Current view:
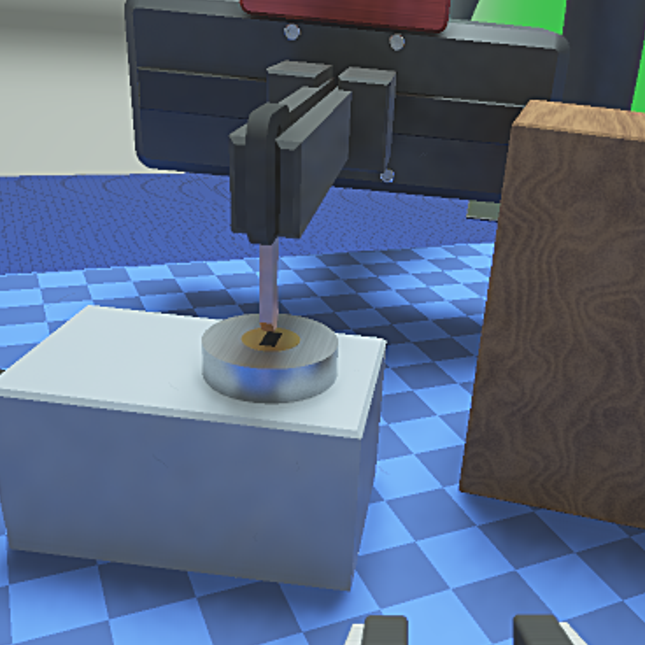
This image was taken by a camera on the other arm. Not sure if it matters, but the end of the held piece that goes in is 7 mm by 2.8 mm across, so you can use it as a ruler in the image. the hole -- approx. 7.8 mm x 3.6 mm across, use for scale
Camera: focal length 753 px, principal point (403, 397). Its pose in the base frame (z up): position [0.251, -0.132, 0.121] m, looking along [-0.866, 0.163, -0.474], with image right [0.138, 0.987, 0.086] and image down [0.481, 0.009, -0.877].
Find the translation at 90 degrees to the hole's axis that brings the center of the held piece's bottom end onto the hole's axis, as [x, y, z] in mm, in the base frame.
[-1.9, 0.4, 0.0]
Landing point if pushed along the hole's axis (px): (269, 342)
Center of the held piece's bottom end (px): (269, 329)
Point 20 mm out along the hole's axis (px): (271, 252)
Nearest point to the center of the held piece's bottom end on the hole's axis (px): (271, 325)
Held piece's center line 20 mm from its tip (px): (269, 240)
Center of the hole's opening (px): (271, 339)
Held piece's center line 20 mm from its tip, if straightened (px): (269, 240)
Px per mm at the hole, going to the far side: 1.9
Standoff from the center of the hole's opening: 3 mm
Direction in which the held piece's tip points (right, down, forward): [-0.09, 0.88, 0.47]
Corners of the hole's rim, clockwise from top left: (267, 331), (282, 333), (274, 347), (258, 345)
